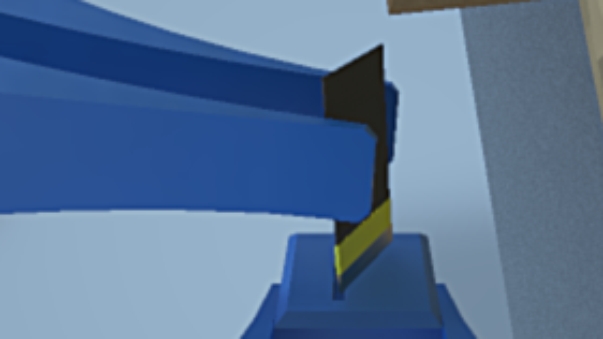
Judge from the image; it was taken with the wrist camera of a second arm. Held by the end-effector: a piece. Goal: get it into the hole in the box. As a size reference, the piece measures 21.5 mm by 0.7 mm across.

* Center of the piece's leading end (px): x=367, y=265
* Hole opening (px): x=340, y=267
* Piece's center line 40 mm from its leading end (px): x=354, y=66
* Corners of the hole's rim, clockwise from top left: x=336, y=238, x=346, y=238, x=344, y=299, x=333, y=299
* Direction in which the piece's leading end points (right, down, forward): [0.06, 0.89, 0.46]
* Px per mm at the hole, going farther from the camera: 2.7
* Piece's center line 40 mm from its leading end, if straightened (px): x=368, y=66
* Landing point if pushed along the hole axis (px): x=367, y=269
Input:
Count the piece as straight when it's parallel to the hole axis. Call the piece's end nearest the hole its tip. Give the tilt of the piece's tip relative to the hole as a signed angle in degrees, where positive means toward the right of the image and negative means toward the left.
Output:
+3°
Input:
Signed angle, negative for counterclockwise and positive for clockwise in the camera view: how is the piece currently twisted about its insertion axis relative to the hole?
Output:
29°
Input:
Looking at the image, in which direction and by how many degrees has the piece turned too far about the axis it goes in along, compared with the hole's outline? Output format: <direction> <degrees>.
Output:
clockwise 29
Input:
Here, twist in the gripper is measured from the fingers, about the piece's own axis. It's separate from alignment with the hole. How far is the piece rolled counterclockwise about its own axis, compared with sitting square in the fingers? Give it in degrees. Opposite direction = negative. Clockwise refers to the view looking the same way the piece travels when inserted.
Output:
-16
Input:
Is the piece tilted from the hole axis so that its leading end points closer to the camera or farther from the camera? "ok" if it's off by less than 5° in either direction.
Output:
ok
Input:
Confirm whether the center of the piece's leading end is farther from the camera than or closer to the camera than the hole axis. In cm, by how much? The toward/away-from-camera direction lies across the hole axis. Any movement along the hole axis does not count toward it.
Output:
Closer, 0.10 cm
